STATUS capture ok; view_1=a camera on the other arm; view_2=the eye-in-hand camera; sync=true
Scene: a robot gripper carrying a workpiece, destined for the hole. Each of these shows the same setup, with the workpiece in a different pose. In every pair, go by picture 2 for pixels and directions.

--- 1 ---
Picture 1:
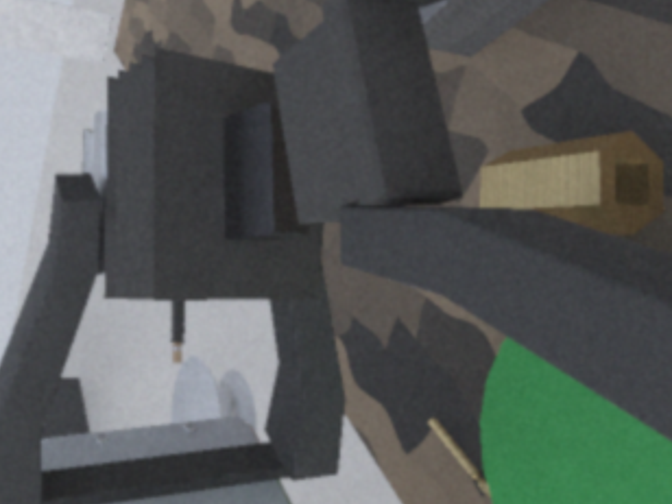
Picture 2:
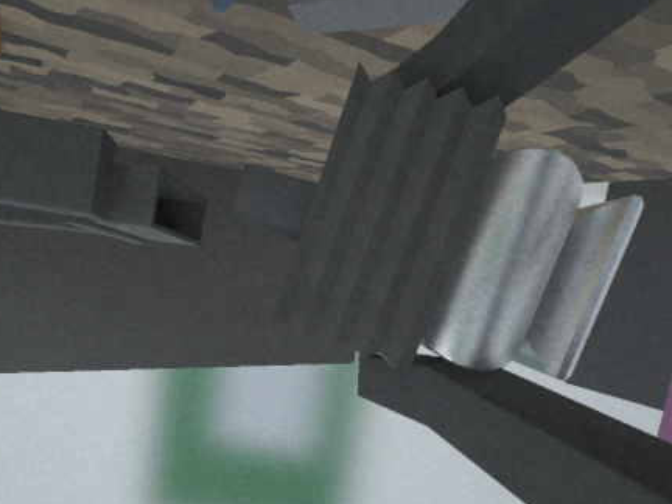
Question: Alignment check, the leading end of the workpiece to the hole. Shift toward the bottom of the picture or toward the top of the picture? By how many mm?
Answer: 5.0 mm down
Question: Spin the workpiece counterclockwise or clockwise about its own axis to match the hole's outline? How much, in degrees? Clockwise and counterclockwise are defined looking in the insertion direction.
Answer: 2 degrees clockwise
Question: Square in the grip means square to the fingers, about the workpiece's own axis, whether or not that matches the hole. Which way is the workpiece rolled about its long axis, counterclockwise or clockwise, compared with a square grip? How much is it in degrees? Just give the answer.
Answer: 4 degrees counterclockwise
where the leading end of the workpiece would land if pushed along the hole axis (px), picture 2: (185, 192)

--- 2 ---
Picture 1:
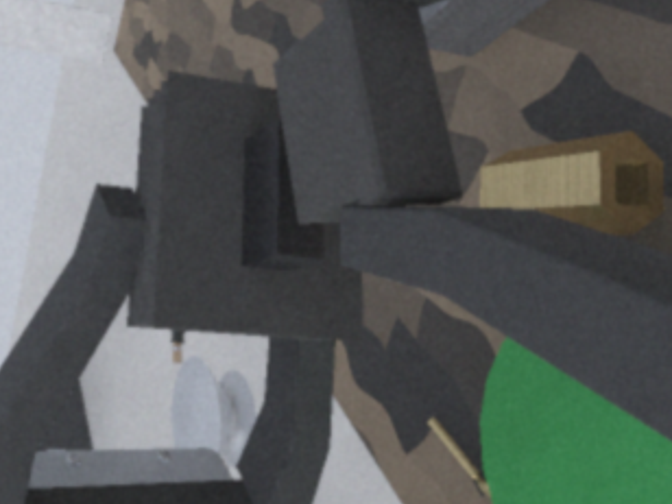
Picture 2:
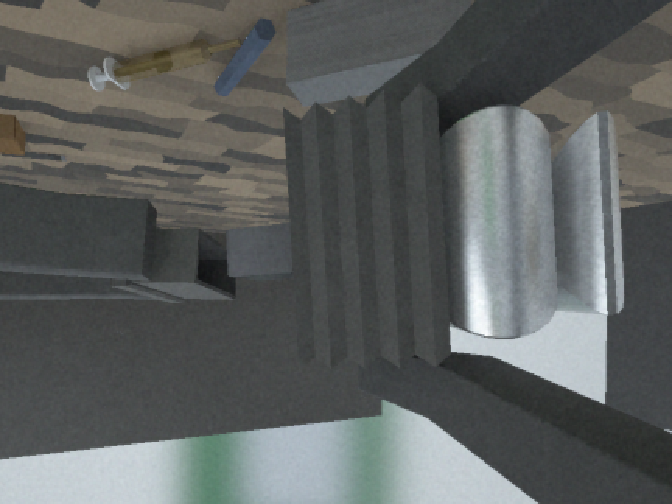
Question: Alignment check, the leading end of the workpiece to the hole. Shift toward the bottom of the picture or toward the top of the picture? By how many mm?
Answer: 2.6 mm down
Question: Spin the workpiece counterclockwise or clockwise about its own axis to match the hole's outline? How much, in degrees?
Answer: 8 degrees clockwise
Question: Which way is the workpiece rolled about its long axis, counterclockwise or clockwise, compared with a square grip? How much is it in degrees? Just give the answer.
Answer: 2 degrees counterclockwise
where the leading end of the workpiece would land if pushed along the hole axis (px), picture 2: (210, 258)

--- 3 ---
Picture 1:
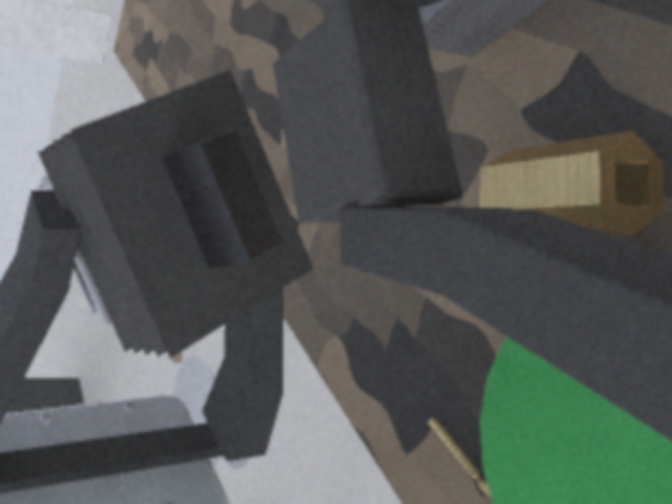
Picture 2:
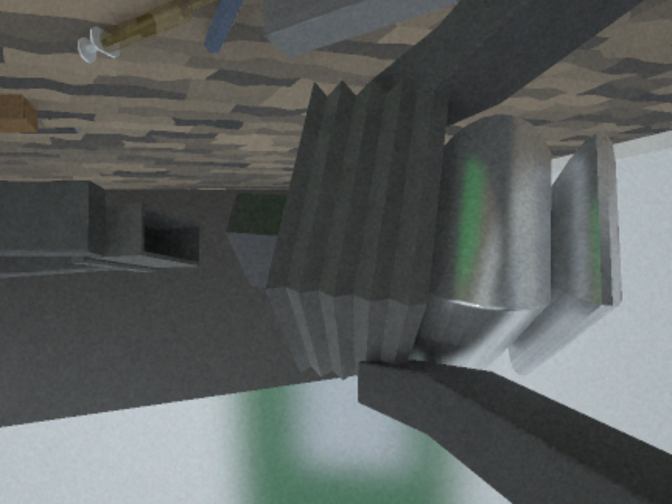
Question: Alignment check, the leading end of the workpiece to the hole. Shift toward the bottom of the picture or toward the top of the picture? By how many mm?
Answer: 2.8 mm up
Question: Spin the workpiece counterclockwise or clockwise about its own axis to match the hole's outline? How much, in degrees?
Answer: 23 degrees counterclockwise
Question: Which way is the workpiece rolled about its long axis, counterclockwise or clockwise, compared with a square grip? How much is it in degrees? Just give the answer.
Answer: 23 degrees clockwise
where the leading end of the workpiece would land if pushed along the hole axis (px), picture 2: (167, 247)
